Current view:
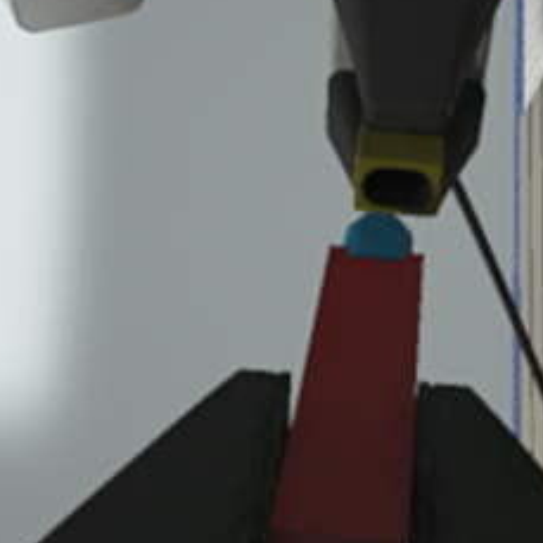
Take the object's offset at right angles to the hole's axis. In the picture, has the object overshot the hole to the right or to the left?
It has overshot to the left.
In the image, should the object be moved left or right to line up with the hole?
Right
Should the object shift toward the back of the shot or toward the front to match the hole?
Toward the front
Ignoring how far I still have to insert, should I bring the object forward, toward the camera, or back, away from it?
I should bring it forward.
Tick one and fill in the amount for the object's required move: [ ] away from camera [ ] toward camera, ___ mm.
Toward camera, 6 mm
